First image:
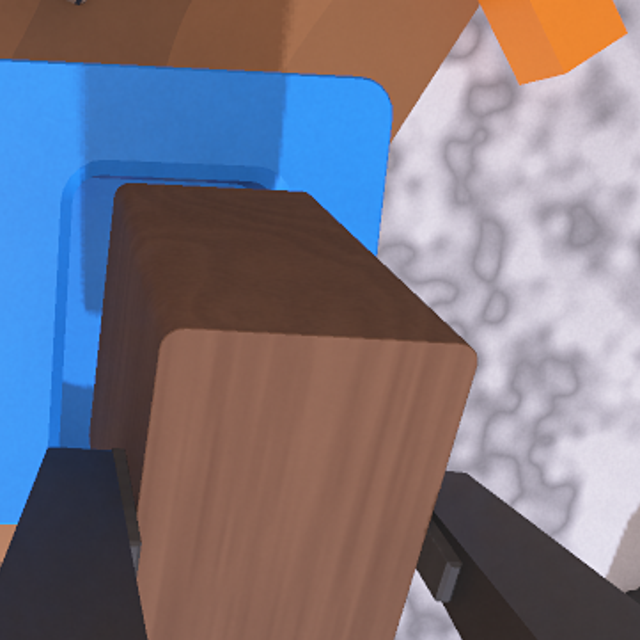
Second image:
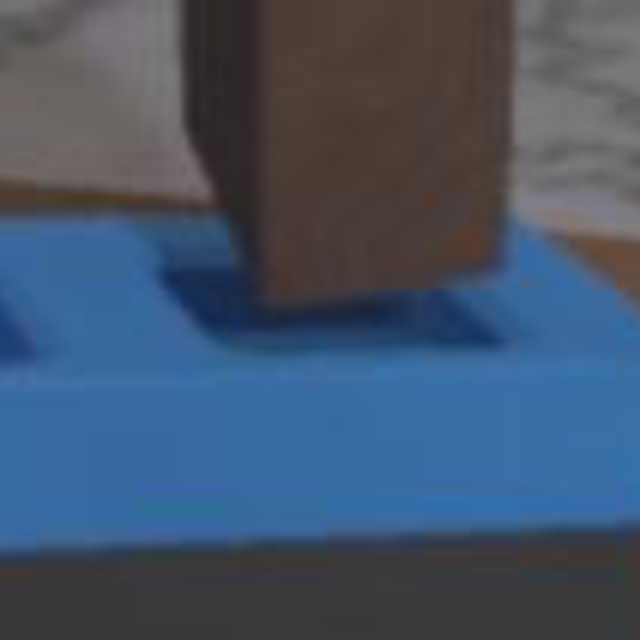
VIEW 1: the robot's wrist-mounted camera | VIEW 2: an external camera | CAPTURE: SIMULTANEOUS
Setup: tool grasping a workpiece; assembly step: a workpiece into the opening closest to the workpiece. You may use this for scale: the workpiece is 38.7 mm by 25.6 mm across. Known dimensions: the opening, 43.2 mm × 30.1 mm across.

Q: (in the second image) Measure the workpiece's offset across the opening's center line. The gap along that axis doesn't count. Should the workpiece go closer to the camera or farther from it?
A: Closer

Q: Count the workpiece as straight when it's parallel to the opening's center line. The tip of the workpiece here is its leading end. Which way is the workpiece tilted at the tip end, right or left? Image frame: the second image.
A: Right

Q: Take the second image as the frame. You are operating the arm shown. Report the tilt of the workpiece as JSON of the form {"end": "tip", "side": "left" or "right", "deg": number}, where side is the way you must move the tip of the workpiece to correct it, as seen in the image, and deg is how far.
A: {"end": "tip", "side": "left", "deg": 2}

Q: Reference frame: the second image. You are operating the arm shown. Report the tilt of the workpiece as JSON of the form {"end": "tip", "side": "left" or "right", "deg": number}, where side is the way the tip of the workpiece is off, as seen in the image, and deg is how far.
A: {"end": "tip", "side": "right", "deg": 2}

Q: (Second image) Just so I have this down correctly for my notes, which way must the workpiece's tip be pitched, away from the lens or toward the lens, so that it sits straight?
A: Toward

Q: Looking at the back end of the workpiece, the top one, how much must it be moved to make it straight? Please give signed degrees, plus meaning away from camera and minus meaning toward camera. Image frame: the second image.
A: +17°

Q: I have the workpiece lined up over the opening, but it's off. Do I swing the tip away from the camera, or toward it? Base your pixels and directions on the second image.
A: Toward the camera.
